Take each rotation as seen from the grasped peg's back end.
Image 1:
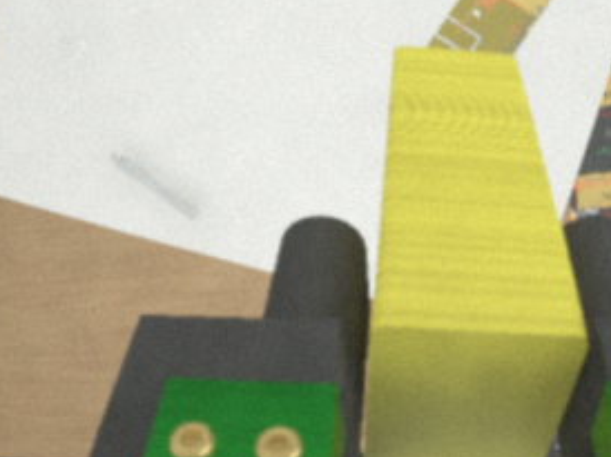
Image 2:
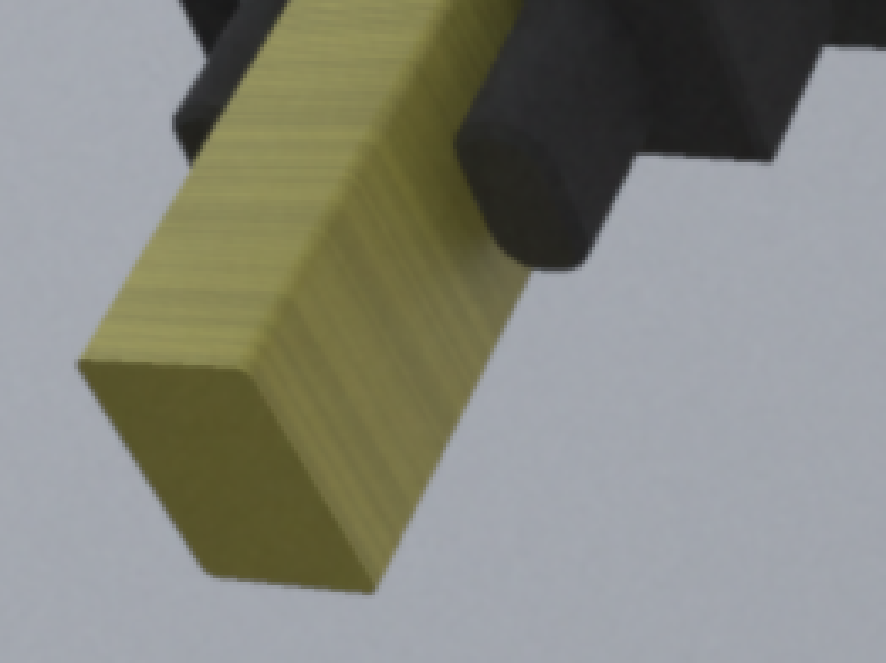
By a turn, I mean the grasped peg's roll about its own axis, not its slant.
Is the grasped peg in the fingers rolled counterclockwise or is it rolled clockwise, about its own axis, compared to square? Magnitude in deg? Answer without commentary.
Clockwise, 5 deg
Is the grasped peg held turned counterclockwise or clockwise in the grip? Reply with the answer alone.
Clockwise
